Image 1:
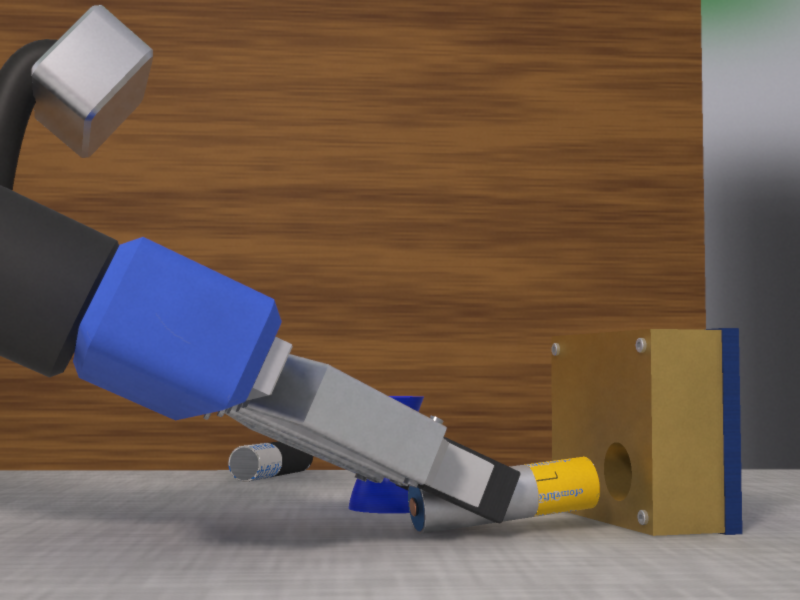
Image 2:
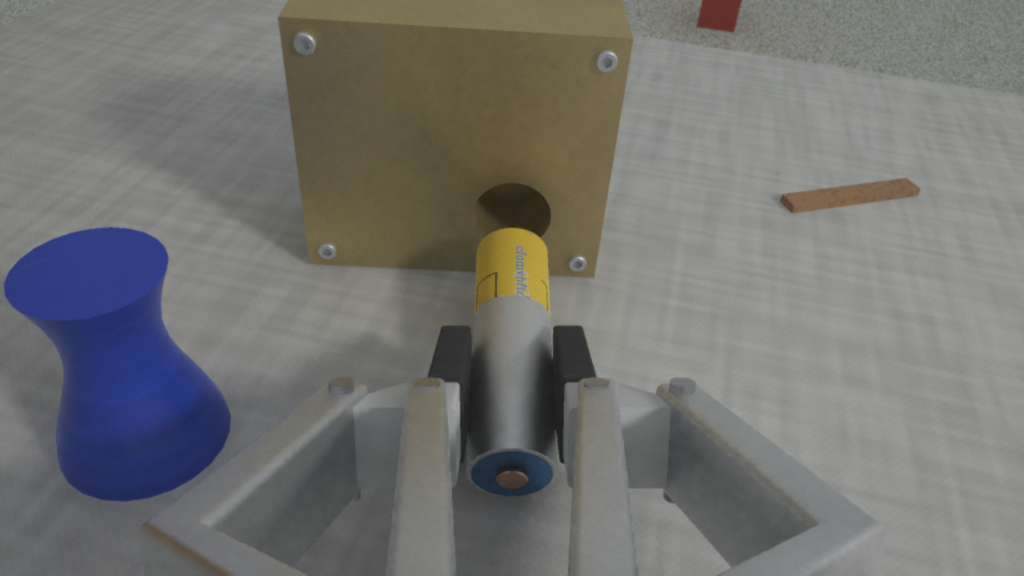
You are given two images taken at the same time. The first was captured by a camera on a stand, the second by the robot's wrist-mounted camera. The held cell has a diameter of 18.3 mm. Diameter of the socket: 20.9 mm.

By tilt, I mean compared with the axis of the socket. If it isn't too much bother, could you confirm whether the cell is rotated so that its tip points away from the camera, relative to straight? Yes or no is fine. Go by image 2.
No

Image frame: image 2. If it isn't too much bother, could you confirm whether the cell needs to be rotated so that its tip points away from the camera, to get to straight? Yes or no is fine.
Yes

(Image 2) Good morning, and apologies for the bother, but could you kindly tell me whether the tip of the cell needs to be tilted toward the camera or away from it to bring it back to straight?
Away

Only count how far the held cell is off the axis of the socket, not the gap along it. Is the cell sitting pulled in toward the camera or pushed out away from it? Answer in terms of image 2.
Pushed out away from the camera, 3.5 mm.
